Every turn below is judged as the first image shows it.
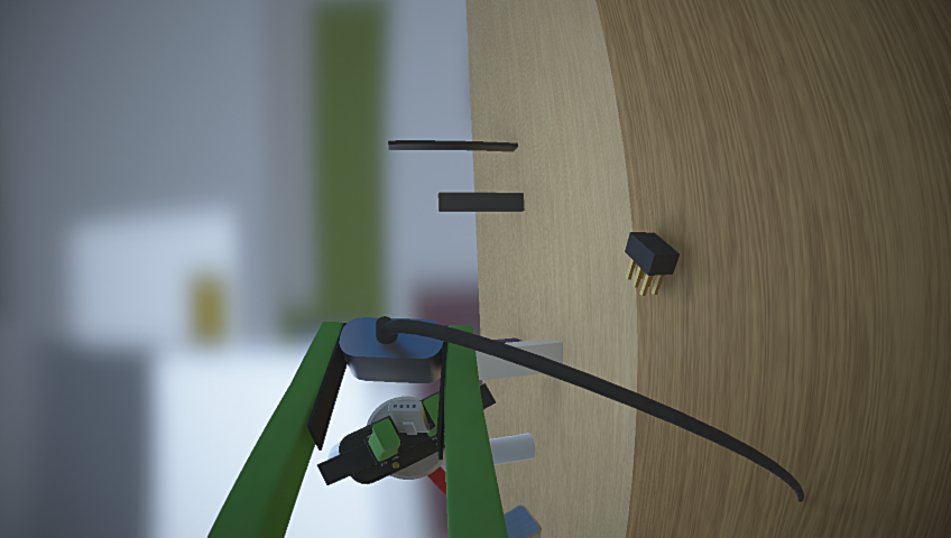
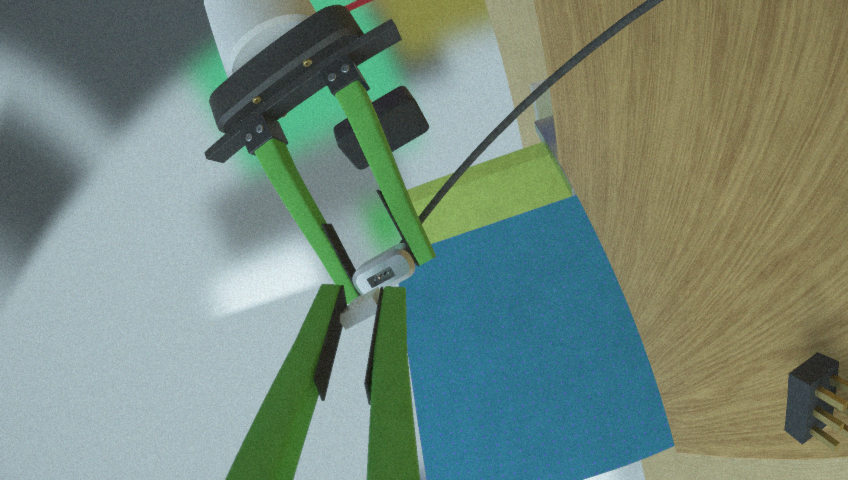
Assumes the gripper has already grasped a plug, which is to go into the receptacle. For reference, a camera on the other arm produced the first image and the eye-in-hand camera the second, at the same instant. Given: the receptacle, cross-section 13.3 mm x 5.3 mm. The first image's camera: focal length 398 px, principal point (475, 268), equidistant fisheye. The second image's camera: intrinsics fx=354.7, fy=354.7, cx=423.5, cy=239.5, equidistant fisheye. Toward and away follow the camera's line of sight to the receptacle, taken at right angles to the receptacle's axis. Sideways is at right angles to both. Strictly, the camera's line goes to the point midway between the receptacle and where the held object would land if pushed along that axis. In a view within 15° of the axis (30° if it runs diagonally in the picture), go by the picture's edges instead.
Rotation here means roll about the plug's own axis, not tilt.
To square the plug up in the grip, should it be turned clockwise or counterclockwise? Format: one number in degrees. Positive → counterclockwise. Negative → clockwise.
30.8
